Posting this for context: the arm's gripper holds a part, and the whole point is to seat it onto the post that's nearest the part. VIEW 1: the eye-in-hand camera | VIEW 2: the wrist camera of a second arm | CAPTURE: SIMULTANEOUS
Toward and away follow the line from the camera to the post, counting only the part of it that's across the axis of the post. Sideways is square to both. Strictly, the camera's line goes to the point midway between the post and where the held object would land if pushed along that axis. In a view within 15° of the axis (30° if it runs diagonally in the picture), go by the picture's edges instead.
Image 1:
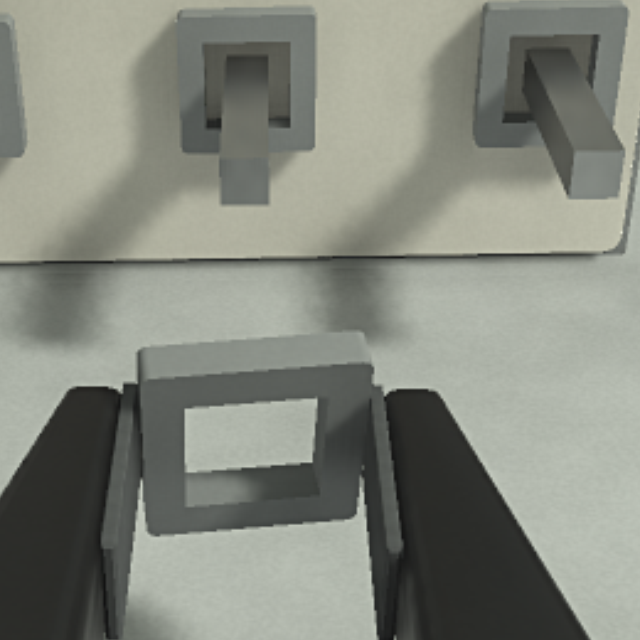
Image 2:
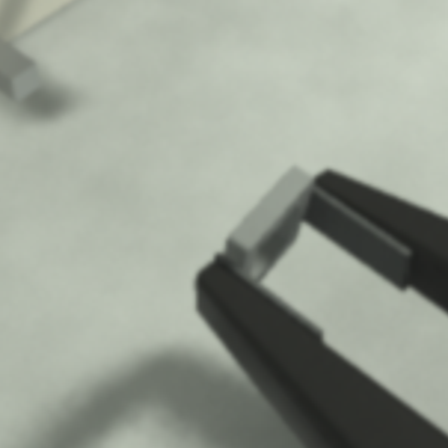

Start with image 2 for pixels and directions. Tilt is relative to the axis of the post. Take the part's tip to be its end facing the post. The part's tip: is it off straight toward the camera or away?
Toward, by 15.5°.

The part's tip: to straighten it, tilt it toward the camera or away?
Away, by 15.5°.

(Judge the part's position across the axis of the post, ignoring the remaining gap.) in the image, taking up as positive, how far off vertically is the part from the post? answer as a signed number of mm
+2 mm

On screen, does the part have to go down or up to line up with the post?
Down

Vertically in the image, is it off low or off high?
High
